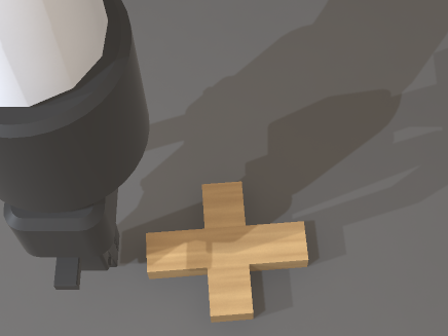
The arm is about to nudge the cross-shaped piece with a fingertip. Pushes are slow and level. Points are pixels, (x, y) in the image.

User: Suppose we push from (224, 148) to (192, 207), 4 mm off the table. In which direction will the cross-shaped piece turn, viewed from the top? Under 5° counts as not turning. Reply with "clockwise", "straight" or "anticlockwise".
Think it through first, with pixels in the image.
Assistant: In the image, it goes mostly down.
The center of mass is at (226, 250).
The push's line passes left of the center of mass.
Pushing down, left of the center of mass, turns it counterclockwise.
Answer: anticlockwise
